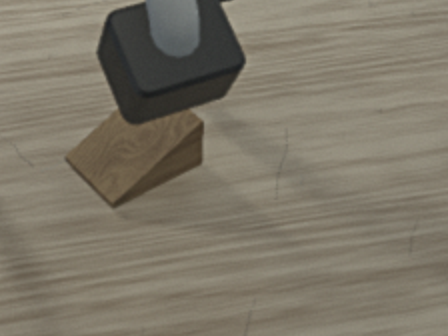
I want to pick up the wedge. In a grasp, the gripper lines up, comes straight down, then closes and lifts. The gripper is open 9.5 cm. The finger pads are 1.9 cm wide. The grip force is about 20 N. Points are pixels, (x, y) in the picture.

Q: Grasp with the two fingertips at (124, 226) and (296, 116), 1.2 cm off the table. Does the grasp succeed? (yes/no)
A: no
